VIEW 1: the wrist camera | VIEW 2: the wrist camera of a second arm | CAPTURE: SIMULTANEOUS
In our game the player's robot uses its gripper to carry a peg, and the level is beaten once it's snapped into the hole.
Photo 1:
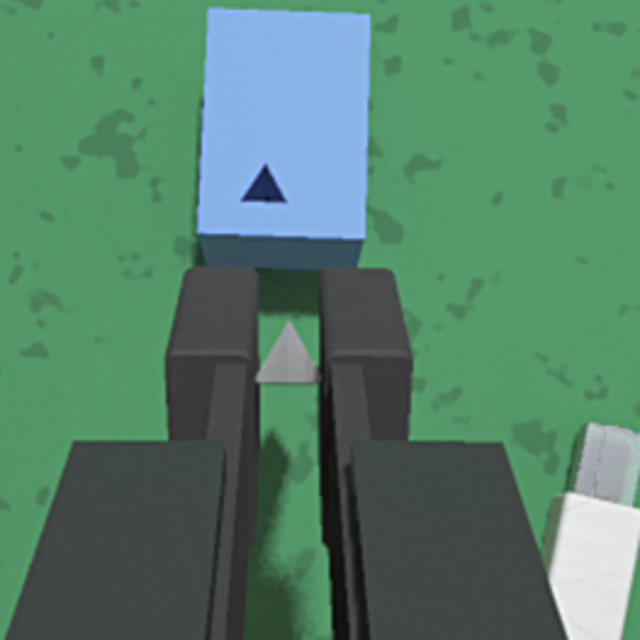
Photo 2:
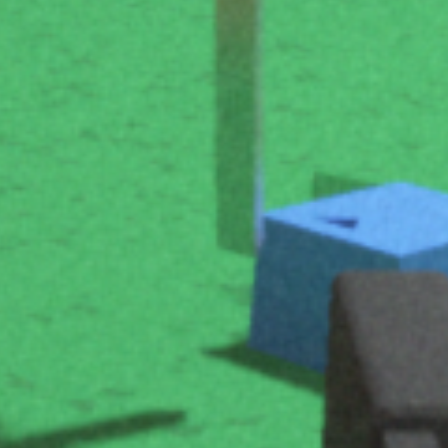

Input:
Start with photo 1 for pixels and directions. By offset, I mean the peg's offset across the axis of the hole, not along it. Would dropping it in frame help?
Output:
No

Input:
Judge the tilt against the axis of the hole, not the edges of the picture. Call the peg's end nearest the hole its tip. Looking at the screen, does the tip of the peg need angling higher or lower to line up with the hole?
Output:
Lower

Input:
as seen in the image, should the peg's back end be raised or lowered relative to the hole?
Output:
it should be raised.

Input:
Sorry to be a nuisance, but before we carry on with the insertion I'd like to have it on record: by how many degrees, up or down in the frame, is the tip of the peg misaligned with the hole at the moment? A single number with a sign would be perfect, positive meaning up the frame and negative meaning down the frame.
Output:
+7.7°

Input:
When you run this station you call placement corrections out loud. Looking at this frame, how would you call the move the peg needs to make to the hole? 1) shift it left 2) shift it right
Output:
1

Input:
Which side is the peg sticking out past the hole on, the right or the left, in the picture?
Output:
right
